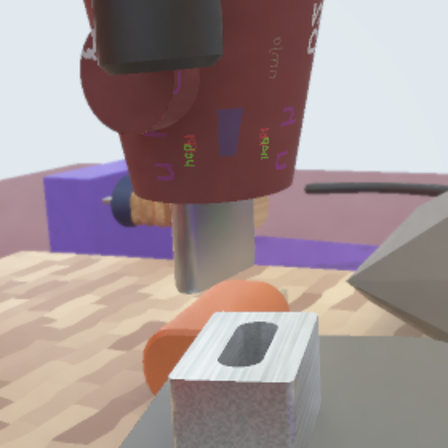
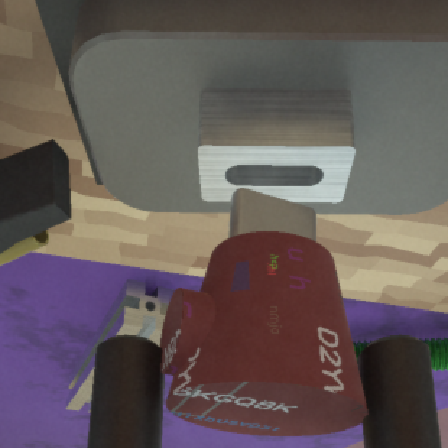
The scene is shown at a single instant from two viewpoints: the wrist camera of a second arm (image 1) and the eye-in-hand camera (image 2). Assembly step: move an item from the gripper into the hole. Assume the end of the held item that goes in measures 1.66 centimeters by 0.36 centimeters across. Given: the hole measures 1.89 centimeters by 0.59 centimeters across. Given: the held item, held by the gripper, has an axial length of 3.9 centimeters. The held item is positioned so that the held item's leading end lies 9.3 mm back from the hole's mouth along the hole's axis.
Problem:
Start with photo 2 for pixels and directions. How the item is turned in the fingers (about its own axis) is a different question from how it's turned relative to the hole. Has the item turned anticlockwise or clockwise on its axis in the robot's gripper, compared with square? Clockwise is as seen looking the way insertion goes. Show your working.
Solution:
Across its tip, its midline runs from (234, 191) to (313, 214)
Square in the fingers, that would run from (232, 201) to (317, 205)
So it's rolled about 21° clockwise
So: clockwise
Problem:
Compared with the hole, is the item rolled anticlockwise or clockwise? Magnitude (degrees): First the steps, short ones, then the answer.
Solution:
Across its tip, its midline runs from (234, 191) to (313, 214)
Matched to the hole, that would run from (232, 201) to (317, 205)
So it's rolled about 21° clockwise
So: clockwise, 21°
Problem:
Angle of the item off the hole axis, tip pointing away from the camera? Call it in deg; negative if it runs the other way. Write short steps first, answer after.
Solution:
If it were straight, the item would be seen about 52° from end-on
It's seen about 54° from end-on
Its rear end leans 54 - 52 = 2° further from the camera, so its tip points nearer to the camera
So: -2
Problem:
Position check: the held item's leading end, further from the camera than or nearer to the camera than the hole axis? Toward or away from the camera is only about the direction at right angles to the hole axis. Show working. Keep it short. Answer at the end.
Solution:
Photo 2: tip at (274, 203), hole at (274, 175)
Photo 1: tip at (217, 277), hole at (249, 342)
Let g be the gap along the axis, d the offset away from photo 2's camera, and s the offset to the right in photo 2
s ≈ 0.1 mm
In photo 2 it looks 4.6 mm out along the axis: 0.77 g + 0.64 d = 4.6
In photo 1 it looks -3.8 mm across the axis (right is positive): 0.99 d + 0.13 s = -3.8
Solving: g = 9.2 mm, d = -3.9 mm
So: nearer
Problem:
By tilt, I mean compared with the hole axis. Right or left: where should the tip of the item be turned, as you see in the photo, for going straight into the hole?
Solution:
left
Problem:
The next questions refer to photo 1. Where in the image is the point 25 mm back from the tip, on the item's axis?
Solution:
(208, 89)
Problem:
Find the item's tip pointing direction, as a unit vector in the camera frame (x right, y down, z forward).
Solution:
[0.07, 0.96, 0.26]
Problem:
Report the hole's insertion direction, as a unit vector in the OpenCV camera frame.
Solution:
[0.08, 0.97, 0.22]
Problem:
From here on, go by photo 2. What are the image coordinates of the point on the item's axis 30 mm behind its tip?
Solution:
(268, 358)
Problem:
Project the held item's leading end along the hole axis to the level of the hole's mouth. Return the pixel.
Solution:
(274, 161)
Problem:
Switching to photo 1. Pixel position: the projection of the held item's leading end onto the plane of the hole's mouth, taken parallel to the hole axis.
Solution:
(221, 342)
